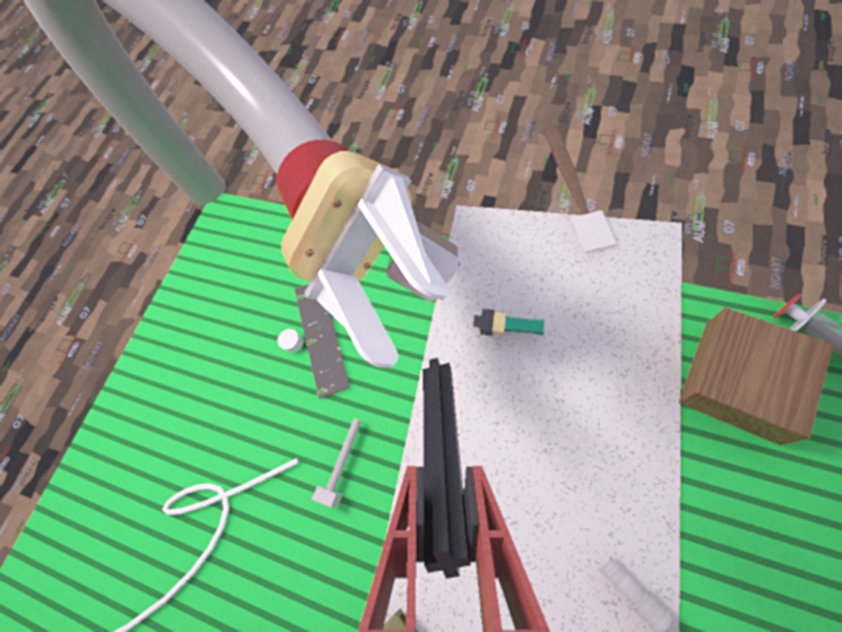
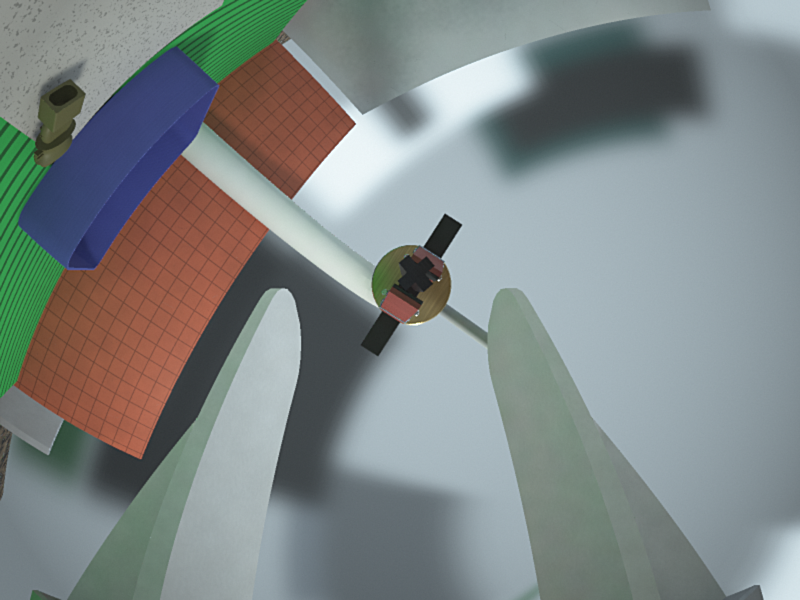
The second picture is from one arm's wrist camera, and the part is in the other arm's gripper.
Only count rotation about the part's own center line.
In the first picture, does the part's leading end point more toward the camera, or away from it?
away
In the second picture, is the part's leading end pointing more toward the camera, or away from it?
toward
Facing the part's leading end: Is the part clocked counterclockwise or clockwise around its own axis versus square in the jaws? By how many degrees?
17° clockwise
